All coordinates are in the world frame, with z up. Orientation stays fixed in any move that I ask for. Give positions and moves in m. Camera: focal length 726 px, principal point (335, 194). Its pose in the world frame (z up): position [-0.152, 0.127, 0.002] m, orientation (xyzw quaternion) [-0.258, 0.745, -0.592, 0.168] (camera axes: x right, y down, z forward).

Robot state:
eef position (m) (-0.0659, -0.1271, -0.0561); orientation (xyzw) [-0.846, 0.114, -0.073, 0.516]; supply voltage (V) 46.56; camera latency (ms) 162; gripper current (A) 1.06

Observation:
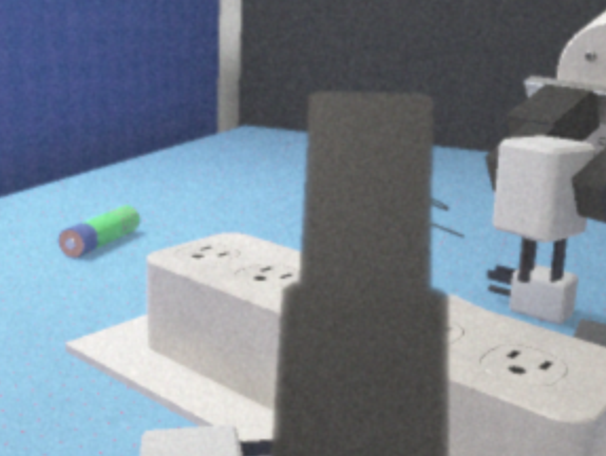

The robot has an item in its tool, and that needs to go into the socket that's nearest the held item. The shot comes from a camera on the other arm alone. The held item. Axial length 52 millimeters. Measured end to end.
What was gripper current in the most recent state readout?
1.06 A
